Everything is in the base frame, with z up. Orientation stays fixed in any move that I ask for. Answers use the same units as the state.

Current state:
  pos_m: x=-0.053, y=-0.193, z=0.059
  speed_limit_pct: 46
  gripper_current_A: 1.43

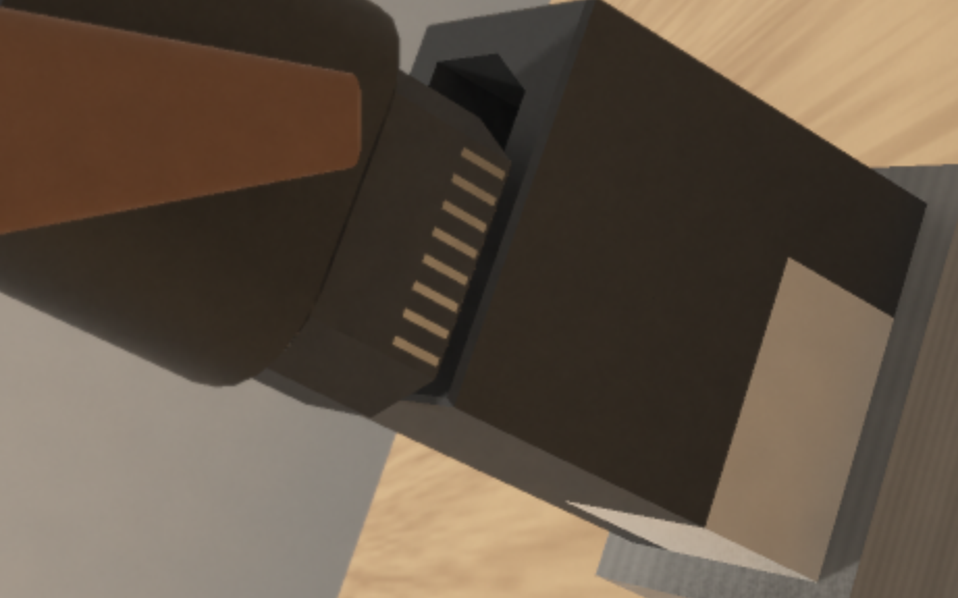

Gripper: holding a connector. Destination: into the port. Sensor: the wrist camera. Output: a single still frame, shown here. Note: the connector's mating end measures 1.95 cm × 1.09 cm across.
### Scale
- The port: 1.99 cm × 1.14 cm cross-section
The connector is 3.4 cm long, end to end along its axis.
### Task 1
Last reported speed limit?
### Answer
46%
